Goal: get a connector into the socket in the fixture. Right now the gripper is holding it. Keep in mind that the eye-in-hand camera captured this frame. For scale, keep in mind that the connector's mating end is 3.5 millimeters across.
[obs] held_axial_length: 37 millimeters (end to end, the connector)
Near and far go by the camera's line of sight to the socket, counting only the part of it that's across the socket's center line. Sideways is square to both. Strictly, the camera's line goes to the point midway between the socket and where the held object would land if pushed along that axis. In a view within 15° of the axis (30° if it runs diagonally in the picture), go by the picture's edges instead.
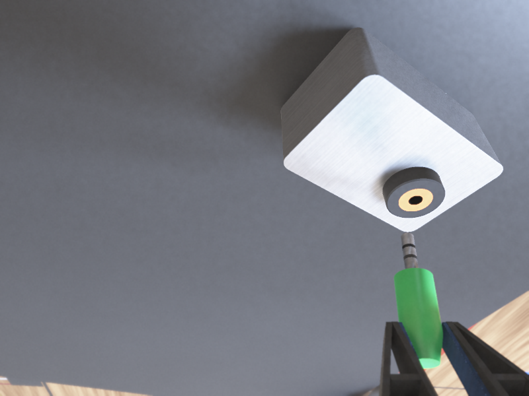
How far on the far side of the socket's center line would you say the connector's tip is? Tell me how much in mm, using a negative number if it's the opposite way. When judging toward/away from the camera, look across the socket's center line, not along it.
0.9

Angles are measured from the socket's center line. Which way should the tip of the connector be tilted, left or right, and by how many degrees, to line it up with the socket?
Left, 7 degrees

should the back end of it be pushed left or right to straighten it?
right
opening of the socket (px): (415, 200)
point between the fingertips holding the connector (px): (419, 331)
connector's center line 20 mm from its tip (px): (416, 297)
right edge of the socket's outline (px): (422, 198)
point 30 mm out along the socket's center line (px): (444, 286)
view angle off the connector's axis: 55°
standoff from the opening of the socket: 10.9 mm
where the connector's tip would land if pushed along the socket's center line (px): (398, 207)
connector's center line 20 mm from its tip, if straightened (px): (425, 295)
